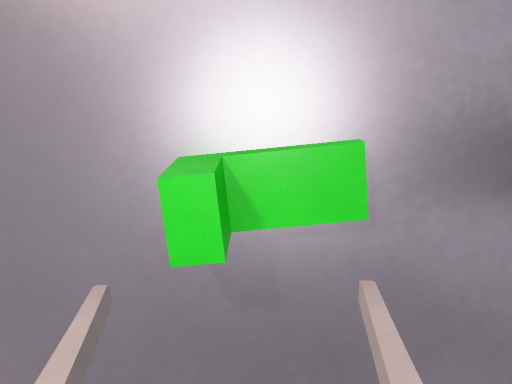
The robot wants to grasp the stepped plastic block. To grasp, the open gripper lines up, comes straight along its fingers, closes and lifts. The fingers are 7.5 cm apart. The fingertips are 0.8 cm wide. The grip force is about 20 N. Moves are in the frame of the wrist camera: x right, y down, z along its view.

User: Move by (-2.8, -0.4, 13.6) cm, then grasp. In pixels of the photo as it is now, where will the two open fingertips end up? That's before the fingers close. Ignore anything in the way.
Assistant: (131, 237) and (260, 234)

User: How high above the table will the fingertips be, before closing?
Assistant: 6.6 cm

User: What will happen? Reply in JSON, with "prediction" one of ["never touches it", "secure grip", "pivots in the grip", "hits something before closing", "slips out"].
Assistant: {"prediction": "secure grip"}
